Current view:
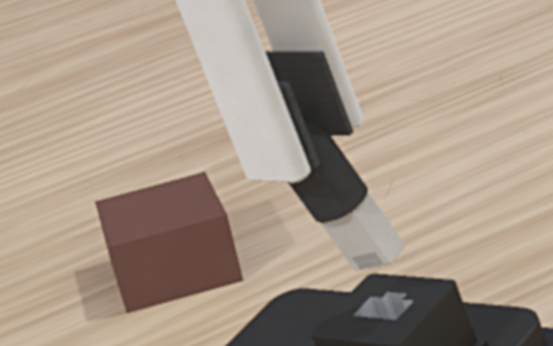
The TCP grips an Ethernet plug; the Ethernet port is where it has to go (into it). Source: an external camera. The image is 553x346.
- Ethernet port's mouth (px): x=383, y=308
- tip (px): x=380, y=259
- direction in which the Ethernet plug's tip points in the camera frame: [0.55, 0.79, 0.28]
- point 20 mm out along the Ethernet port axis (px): x=354, y=232
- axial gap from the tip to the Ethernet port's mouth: 11.7 mm
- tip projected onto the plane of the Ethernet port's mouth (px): x=397, y=302
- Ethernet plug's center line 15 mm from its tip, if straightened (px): x=359, y=201
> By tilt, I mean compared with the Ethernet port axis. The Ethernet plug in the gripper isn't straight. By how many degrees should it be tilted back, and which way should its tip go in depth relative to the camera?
7°, tip away from the camera
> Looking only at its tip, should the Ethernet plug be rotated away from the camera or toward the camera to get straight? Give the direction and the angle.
Away from the camera, 7°
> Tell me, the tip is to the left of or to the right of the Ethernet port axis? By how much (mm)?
3.3 mm right
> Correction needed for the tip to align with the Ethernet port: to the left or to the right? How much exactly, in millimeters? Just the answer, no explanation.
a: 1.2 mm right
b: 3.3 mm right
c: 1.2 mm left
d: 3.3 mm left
d
